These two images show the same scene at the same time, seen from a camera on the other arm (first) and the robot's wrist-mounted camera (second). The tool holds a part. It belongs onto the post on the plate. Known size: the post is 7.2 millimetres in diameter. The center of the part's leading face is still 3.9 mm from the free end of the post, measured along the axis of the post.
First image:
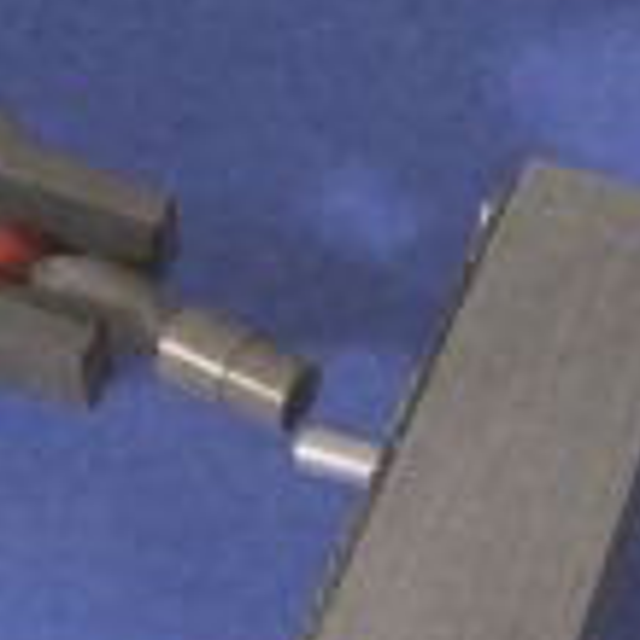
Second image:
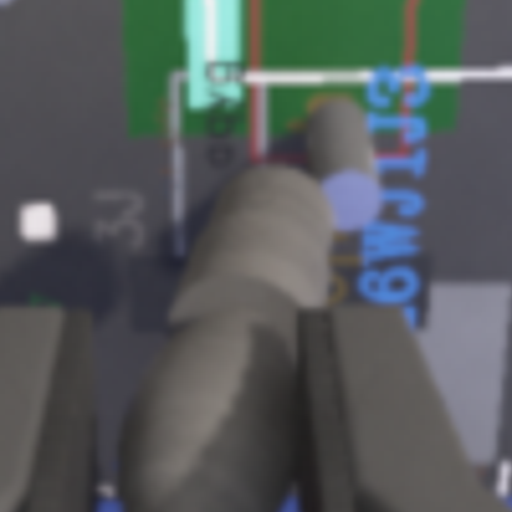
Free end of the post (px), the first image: (304, 446)
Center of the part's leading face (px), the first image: (301, 398)
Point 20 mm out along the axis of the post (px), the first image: (190, 413)
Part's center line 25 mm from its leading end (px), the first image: (175, 338)
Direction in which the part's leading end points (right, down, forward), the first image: [0.87, 0.46, -0.18]
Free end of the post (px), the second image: (348, 201)
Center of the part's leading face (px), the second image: (275, 217)
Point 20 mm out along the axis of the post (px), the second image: (364, 301)
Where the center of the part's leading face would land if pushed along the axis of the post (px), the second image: (273, 200)
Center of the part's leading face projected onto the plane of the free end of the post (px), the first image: (323, 404)

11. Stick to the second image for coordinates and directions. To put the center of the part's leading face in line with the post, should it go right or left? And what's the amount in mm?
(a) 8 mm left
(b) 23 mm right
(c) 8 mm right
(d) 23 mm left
c

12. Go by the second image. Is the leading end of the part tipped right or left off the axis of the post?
Right

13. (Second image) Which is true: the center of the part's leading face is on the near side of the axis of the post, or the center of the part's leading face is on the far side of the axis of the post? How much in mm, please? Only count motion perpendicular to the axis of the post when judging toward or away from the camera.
Near side, 1 mm

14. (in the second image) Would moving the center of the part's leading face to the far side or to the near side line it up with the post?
Far side

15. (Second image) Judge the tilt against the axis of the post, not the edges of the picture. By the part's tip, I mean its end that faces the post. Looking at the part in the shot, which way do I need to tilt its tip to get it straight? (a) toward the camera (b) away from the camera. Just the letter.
a

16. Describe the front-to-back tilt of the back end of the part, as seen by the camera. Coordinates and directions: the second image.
Leaning toward the camera
